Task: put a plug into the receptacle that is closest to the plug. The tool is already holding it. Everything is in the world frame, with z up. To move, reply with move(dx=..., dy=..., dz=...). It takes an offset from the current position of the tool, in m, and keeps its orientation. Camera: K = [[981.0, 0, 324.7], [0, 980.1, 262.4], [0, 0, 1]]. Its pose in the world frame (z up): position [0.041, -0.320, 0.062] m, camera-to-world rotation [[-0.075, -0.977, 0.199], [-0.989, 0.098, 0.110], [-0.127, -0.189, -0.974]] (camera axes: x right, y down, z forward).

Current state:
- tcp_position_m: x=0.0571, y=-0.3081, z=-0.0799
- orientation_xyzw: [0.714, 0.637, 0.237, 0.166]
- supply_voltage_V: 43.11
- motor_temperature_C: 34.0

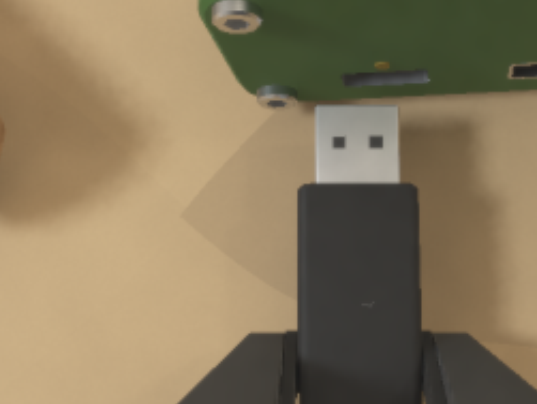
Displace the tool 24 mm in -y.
move(dx=0.0000, dy=-0.0240, dz=0.0000)
